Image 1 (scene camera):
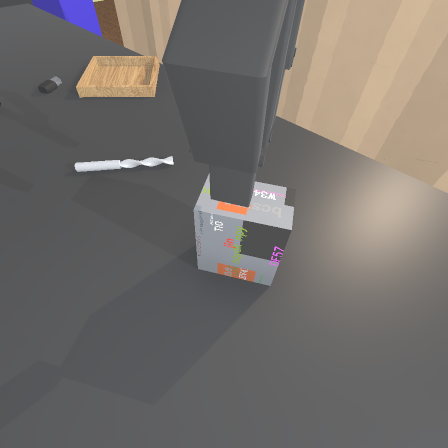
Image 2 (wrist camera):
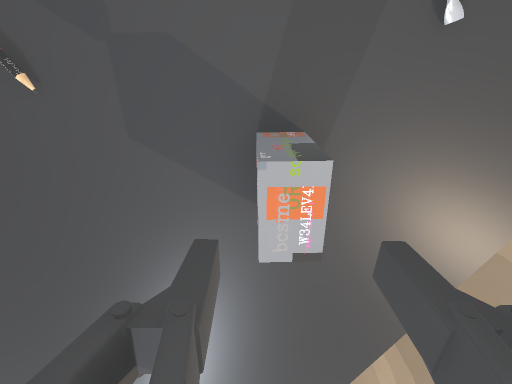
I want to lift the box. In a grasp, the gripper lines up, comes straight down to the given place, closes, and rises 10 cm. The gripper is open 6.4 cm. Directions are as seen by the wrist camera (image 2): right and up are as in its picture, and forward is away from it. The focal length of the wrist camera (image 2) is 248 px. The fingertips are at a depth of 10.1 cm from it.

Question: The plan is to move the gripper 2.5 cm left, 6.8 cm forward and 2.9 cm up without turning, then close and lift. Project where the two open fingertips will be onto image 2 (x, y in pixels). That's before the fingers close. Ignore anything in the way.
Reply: [197, 189] and [291, 190]

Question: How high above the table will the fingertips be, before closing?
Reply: 4.3 cm

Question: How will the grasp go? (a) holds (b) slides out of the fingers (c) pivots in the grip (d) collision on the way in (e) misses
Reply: d
